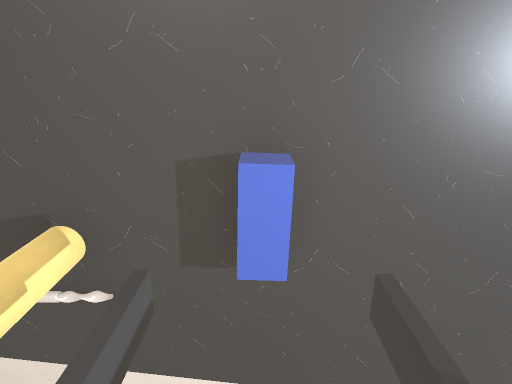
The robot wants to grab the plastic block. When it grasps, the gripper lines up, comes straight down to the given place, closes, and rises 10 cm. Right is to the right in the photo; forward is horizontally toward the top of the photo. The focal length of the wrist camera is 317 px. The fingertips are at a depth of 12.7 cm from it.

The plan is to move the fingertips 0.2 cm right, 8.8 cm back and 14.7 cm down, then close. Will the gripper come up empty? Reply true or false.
true
